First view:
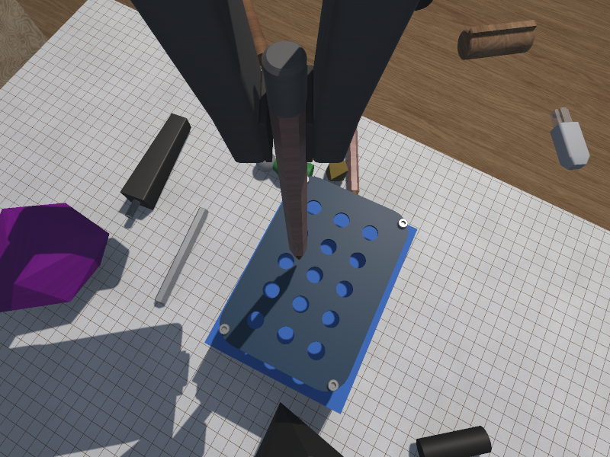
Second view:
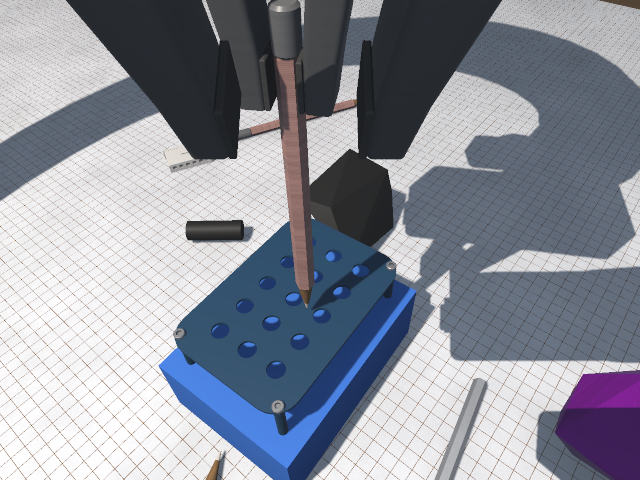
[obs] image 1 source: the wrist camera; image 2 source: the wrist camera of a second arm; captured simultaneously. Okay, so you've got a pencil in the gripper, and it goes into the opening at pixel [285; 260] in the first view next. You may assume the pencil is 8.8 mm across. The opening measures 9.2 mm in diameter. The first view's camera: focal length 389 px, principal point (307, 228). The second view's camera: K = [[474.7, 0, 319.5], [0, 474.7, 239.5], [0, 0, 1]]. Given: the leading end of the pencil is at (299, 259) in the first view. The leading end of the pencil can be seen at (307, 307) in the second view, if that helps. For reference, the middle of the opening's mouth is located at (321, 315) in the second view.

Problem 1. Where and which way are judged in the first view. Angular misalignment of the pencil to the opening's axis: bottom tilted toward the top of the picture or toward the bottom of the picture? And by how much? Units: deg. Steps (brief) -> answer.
Bottom at (299, 259)
50 mm back along its center line: (296, 227)
If it were straight, that would be at (298, 230)
The difference has a component of 2.5 px toward the top of the picture
At about 2.25 px/mm, that's 2.5 / 2.25 = 1.1 mm
Its tail end leans asin(1.1 / 50) = 1° that way, so its bottom points toward the bottom of the picture
Final answer: down, 1 deg

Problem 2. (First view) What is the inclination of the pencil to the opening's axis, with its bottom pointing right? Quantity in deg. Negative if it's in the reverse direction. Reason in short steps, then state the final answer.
Bottom at (299, 259)
50 mm back along its center line: (296, 227)
If it were straight, that would be at (298, 230)
The difference has a component of 1.2 px left
At about 2.37 px/mm, that's 1.2 / 2.37 = 0.5 mm
Its tail end leans asin(0.5 / 50) = 1° that way, so its bottom points right
Final answer: 1

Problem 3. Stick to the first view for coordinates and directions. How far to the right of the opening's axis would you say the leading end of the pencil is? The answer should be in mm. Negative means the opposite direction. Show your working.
Bottom at (299, 259), opening at (285, 260)
Gap along the axis ≈ 5.0 mm
Pushed straight in, it lands at (299, 261)
Its miss has a component of 13.3 px right
Scale that way ≈ 1.8 px/mm
Offset = 13.3 / 1.8 = 7.4 mm
Final answer: 7.4
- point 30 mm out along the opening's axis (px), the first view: (283, 245)
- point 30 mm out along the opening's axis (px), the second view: (320, 278)
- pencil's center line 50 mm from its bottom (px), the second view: (302, 240)
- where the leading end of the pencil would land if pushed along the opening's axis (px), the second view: (307, 313)

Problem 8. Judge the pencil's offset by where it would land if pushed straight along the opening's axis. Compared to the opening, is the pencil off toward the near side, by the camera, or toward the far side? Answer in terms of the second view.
Toward the far side, 2.2 mm.
